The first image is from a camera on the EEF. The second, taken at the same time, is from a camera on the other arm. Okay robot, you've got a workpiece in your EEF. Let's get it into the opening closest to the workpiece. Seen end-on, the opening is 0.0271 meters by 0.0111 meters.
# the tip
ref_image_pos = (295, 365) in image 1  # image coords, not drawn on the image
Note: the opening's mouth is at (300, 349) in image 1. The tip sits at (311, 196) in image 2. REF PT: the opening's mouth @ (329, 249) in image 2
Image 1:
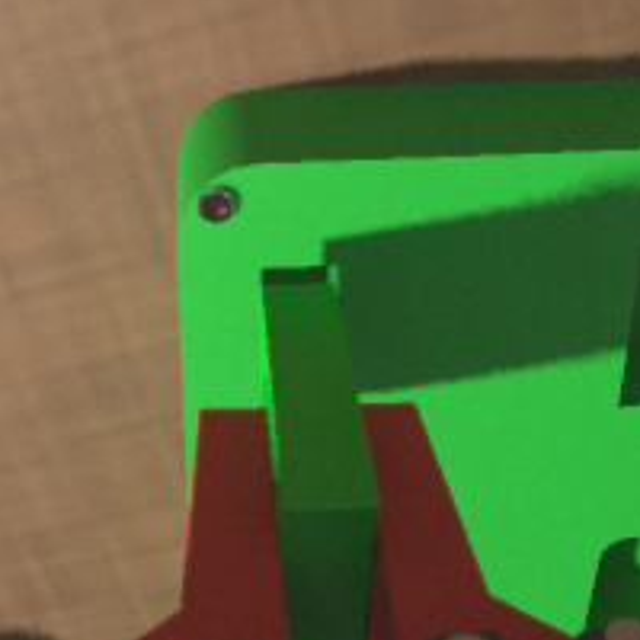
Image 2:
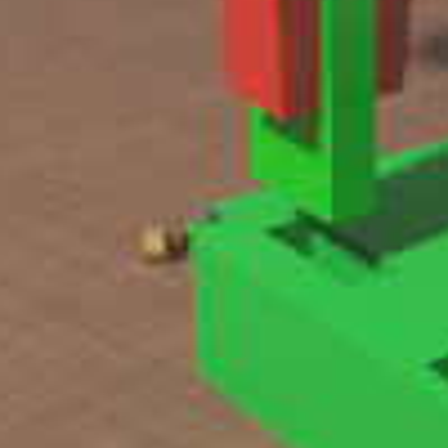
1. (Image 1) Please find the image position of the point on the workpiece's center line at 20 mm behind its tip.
(306, 451)

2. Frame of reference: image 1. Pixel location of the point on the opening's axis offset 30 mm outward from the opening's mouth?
(319, 476)

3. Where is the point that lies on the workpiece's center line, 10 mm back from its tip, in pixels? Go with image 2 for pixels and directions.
(311, 144)

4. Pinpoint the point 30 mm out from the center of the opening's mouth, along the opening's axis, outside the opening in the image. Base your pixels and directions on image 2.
(331, 93)

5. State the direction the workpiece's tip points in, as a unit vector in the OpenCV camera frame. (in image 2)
[0.03, 0.92, 0.39]

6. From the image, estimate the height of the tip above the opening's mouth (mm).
9.6 mm

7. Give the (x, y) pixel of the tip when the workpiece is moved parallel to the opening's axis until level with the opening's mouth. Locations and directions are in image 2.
(311, 244)

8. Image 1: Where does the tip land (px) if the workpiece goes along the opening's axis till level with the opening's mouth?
(289, 329)

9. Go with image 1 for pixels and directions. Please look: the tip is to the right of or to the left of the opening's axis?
left

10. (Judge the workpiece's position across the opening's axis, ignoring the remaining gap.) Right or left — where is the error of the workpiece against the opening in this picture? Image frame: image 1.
Left

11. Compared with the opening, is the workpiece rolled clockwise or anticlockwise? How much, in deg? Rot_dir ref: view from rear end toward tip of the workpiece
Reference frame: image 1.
clockwise, 1 degree

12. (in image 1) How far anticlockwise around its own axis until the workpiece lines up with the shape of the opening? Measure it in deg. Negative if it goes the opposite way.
1

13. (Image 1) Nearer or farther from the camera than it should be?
nearer

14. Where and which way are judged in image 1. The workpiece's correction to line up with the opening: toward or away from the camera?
Away
